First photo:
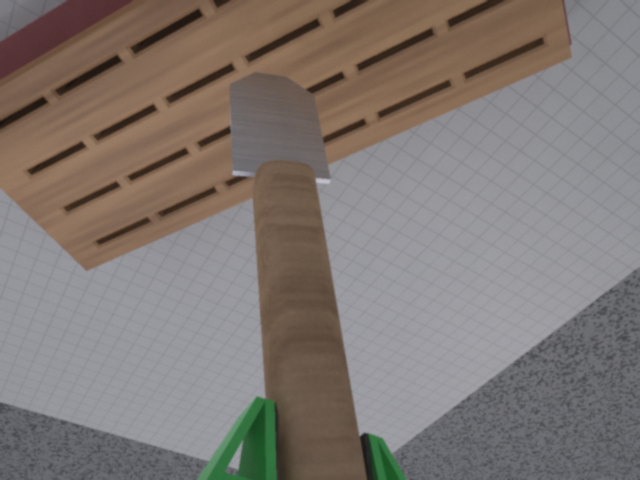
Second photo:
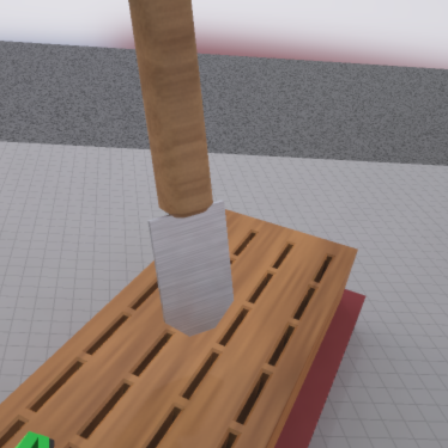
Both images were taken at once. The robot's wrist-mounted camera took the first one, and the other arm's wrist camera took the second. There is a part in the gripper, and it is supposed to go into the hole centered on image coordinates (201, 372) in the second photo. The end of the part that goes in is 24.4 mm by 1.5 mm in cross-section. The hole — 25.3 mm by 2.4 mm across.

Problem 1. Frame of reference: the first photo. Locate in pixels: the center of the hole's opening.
[282, 41]
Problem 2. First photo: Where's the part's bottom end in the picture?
[270, 75]
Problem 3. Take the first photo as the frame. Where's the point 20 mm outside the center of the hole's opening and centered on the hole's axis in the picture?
[279, 64]
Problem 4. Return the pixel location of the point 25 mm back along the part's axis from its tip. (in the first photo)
[277, 131]
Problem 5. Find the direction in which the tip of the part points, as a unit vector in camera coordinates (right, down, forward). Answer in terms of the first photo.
[-0.13, -0.79, 0.60]
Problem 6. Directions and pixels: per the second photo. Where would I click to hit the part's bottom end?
[202, 331]
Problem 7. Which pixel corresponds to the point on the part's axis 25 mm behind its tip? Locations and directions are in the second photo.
[193, 262]
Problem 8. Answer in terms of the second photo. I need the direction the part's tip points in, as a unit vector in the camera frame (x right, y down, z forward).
[0.16, 0.90, 0.40]
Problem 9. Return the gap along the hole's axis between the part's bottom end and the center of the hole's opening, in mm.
11.4
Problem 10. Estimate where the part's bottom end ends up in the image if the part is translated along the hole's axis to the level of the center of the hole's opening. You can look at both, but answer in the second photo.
[197, 357]
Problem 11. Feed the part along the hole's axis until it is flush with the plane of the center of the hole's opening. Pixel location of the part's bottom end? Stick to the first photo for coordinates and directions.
[272, 62]
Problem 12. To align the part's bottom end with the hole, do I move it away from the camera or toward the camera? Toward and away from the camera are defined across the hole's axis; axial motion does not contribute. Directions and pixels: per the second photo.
Toward
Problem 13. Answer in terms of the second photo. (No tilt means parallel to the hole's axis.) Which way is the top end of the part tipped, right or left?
It's tipped left.
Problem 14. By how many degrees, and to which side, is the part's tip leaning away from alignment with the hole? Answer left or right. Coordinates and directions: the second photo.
15 degrees, right
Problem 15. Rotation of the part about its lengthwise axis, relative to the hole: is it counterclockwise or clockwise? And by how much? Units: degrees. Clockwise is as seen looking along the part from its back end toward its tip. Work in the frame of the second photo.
39° clockwise
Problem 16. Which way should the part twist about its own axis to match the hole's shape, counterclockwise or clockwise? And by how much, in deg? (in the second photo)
39° counterclockwise
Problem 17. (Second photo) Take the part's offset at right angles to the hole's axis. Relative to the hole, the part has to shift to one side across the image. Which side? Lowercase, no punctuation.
right
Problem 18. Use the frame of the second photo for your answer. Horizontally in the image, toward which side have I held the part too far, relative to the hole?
The left.
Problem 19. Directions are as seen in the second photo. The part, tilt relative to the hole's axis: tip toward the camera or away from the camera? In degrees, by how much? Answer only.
6° toward
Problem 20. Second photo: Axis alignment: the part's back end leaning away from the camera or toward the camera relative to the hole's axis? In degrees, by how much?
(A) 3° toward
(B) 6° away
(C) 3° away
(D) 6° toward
B
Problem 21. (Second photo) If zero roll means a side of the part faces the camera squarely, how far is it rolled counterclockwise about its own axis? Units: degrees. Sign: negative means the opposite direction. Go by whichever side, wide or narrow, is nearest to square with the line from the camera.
23
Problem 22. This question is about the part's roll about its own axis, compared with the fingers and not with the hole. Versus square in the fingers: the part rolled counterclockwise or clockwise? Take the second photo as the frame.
Counterclockwise
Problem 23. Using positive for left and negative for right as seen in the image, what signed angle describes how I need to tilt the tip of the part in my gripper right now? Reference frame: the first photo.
-8°
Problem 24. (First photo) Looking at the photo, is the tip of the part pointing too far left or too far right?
It's pointing too far left.
